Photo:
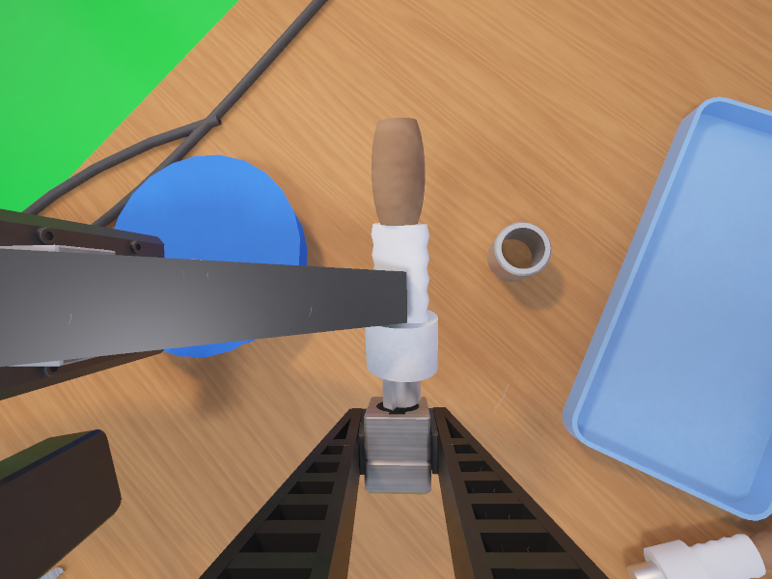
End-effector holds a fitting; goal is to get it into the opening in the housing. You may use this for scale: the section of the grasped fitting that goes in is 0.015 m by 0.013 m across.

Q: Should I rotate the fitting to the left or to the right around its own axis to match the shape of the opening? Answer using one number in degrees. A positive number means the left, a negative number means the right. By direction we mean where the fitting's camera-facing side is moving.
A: -31.8

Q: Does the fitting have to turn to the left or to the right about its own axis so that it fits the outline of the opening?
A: Right

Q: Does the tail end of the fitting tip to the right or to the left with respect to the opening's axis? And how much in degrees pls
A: Left, 0.4°

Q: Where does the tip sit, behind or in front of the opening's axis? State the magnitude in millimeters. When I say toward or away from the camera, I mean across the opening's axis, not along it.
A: In front, 2.7 mm

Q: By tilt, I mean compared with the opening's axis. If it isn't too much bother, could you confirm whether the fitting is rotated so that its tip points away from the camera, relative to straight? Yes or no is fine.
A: Yes

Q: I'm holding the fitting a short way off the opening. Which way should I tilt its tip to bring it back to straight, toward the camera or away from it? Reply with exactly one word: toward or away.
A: toward

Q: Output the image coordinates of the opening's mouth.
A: (397,405)

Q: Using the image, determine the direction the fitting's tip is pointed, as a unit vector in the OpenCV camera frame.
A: [0.03, 0.97, 0.26]

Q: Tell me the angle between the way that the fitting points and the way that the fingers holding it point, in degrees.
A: 90.1°

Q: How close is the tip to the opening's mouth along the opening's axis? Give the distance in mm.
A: 3.7 mm

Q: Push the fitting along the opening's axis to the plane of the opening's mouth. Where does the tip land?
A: (402,408)

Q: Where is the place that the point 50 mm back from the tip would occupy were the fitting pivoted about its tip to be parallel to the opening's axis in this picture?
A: (400,249)
